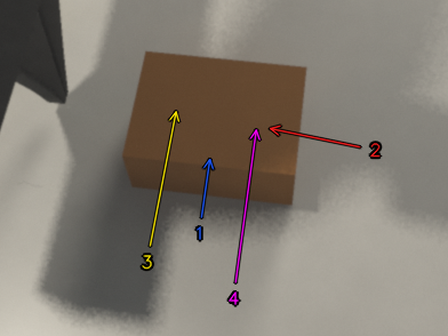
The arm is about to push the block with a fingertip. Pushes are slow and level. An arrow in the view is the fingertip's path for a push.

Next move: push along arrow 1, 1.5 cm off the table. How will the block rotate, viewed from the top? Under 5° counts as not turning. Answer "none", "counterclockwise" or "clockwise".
none
